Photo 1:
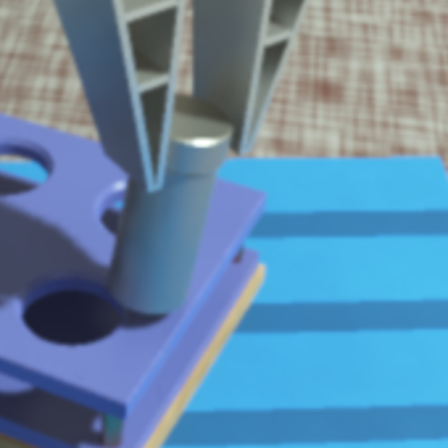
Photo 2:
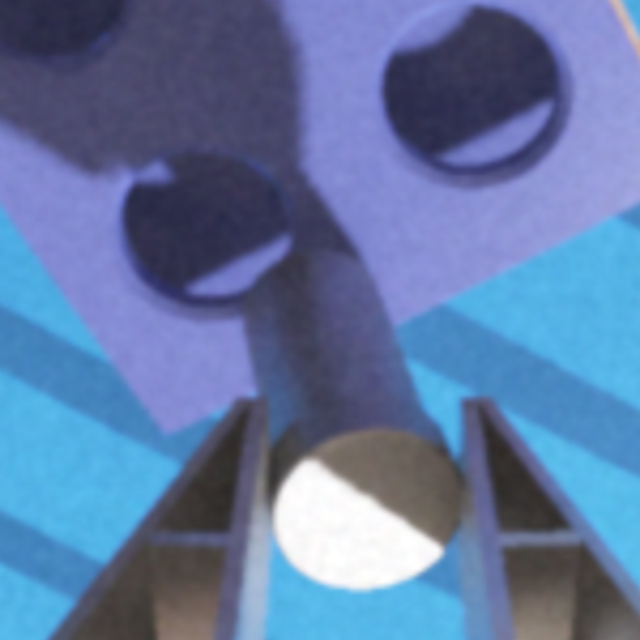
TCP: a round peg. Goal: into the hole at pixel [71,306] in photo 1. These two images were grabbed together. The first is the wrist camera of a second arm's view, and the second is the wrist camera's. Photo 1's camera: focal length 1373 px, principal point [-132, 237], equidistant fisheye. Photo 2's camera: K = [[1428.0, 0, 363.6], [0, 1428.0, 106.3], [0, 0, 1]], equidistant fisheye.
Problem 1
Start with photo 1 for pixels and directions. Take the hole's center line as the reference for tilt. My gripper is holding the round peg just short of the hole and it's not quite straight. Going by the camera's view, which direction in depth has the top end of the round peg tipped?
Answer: Away from the camera
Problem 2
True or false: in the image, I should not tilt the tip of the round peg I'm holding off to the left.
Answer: True
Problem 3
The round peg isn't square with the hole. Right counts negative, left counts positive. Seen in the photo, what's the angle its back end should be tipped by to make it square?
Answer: 8°
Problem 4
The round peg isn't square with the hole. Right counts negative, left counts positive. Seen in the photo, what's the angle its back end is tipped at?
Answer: -8°
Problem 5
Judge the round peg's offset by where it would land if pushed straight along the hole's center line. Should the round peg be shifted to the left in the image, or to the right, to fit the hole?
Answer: It should be shifted to the left.
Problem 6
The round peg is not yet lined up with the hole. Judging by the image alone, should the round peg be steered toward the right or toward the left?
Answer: Toward the left
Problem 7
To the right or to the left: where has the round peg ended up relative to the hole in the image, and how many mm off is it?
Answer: To the right, 16.8 mm
